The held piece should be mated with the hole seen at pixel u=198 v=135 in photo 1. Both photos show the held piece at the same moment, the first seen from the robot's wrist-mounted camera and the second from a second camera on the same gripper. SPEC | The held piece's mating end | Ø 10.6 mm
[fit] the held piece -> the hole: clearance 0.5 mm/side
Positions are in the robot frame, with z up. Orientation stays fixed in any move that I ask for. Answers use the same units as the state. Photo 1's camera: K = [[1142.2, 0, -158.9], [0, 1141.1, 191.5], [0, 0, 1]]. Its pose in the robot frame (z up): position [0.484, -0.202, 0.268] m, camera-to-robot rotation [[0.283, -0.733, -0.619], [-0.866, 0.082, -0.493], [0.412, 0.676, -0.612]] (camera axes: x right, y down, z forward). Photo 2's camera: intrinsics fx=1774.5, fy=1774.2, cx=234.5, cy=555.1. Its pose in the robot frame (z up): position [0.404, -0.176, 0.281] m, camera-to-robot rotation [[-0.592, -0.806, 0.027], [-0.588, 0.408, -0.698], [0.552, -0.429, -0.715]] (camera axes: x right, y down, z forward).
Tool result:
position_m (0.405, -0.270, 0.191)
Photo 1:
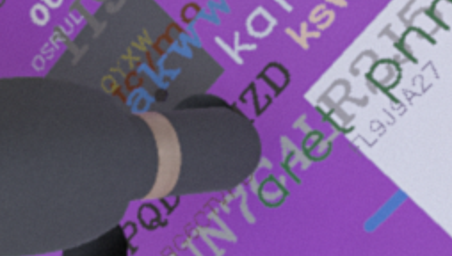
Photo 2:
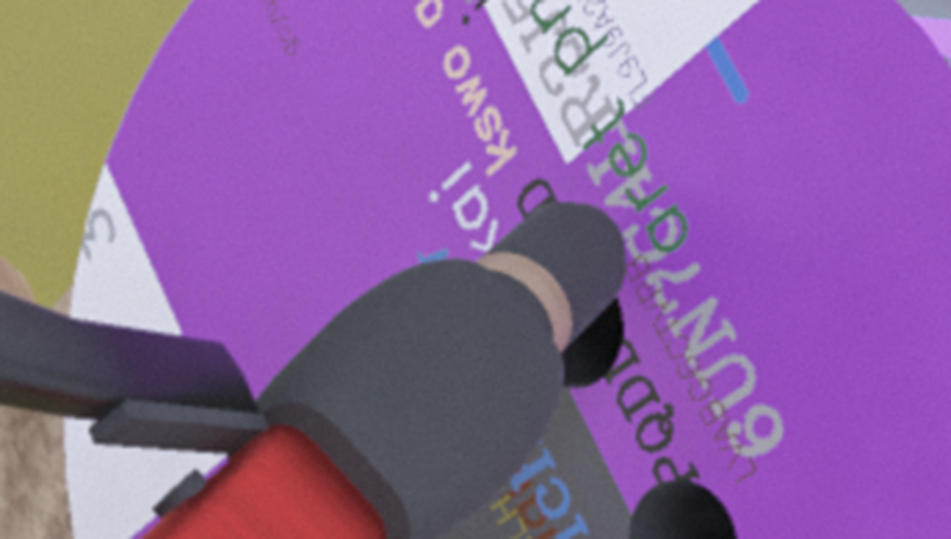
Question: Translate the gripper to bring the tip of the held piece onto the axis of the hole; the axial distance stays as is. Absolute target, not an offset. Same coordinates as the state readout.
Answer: (0.401, -0.269, 0.183)
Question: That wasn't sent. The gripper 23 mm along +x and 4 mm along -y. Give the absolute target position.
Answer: (0.428, -0.274, 0.191)
